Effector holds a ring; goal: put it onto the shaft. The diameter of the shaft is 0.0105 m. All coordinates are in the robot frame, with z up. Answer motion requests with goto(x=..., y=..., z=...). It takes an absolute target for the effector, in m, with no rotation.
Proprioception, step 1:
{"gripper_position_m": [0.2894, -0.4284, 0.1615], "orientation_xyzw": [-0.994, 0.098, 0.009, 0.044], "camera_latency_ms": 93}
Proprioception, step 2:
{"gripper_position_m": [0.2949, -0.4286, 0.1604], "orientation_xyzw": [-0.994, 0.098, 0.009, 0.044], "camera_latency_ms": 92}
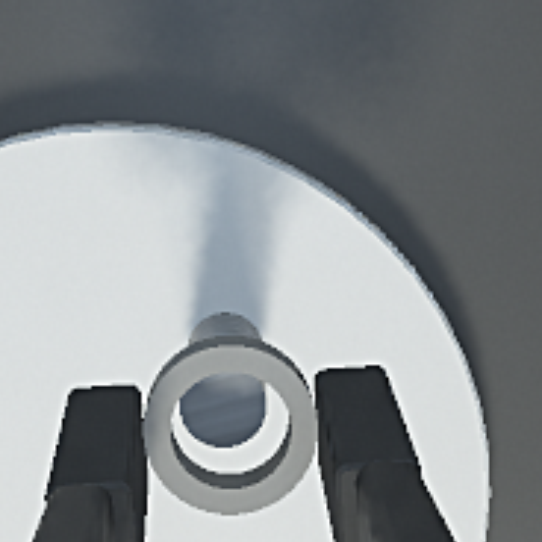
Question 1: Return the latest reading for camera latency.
92 ms

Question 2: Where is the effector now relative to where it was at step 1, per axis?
[0.0055, -0.0002, -0.0011]

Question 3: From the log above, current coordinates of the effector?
[0.2949, -0.4286, 0.1604]
